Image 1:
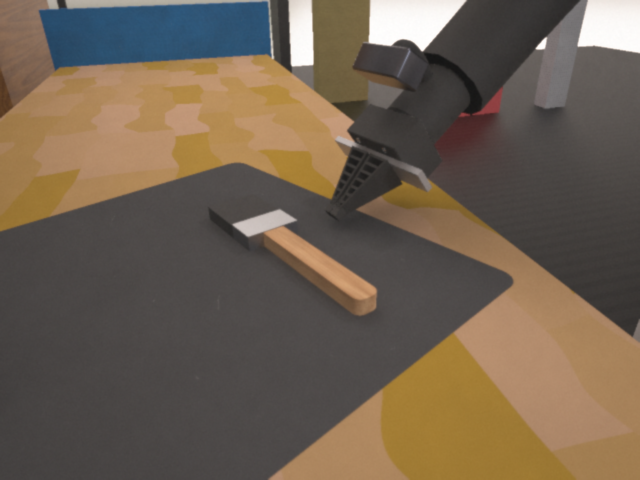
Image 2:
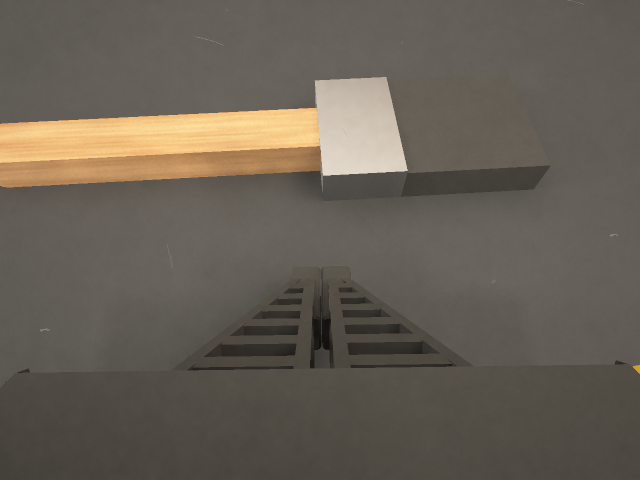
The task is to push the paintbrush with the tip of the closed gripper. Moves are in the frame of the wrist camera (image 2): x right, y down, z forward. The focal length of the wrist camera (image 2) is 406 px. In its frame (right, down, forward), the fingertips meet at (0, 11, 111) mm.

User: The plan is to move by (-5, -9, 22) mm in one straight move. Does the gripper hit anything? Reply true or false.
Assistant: true
